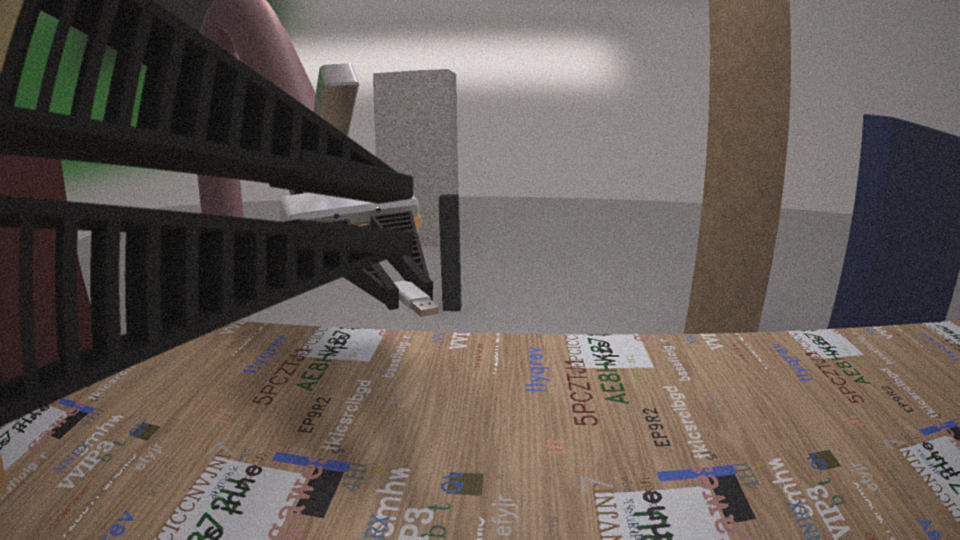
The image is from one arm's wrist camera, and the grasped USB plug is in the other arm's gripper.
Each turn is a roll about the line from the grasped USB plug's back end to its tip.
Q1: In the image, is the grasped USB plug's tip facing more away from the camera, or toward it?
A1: toward
